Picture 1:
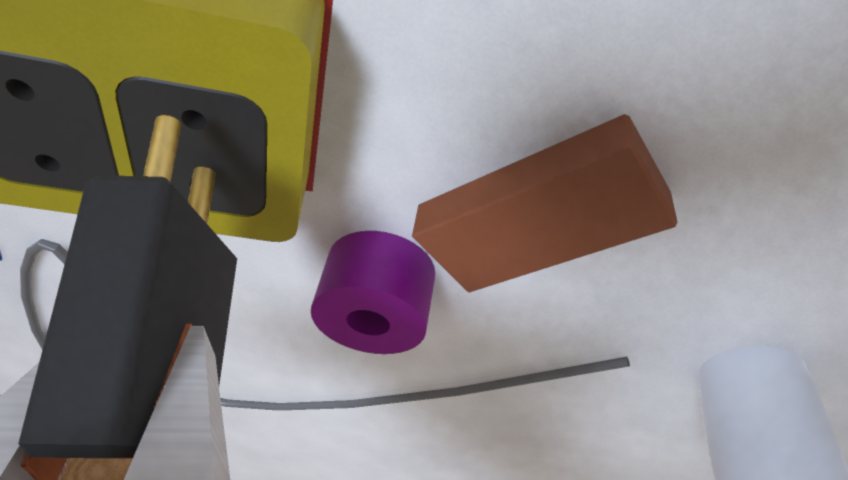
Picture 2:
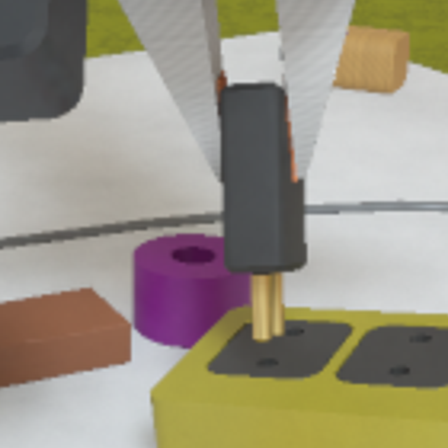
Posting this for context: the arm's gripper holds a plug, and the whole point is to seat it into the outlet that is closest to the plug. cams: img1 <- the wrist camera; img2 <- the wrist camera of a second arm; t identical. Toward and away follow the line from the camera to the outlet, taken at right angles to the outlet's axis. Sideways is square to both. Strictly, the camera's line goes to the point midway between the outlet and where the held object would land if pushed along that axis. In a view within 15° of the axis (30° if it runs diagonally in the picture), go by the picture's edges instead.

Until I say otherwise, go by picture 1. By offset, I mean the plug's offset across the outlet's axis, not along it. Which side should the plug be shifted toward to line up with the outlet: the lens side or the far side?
the far side
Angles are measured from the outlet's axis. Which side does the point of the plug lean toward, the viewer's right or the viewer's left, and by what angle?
The viewer's left, 9.2°
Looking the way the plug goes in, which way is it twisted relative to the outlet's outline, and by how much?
Counterclockwise, 11.7°
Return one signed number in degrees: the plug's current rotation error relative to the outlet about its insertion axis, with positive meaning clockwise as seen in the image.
-11.7
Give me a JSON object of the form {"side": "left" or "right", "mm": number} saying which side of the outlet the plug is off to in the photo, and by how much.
{"side": "left", "mm": 2.2}
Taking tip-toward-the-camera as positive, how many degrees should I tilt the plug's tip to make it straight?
-16.7 degrees
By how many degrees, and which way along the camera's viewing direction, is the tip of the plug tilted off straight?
16.7° toward the camera
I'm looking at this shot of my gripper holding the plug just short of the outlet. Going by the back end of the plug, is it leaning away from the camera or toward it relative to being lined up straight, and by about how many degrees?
Away from the camera, 16.7°
